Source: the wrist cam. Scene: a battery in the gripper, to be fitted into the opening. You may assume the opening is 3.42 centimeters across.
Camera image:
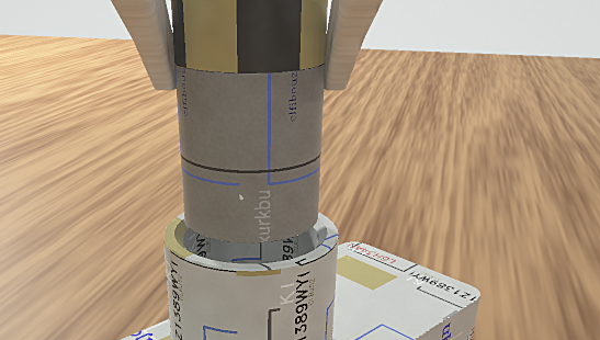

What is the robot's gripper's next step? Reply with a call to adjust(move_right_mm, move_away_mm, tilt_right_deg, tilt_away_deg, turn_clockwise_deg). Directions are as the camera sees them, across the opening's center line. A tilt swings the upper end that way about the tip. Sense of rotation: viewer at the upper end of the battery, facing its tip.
adjust(-0.1, -0.1, 0, 0, 0)
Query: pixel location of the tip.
(251, 216)
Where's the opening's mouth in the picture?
(251, 229)
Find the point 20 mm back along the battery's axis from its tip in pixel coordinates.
(250, 136)
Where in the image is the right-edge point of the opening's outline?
(319, 229)
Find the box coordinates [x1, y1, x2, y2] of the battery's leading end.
[184, 193, 317, 244]
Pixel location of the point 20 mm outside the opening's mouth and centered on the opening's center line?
(250, 151)
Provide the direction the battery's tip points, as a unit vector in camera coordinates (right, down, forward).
[0.00, 0.89, 0.46]
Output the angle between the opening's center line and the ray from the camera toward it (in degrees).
66
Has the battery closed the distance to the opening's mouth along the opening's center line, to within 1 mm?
No
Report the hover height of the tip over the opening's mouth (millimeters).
3.6
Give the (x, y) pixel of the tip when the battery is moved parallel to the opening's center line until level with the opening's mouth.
(251, 229)
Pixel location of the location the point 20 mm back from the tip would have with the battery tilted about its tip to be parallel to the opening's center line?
(250, 136)
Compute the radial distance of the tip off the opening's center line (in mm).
0.2
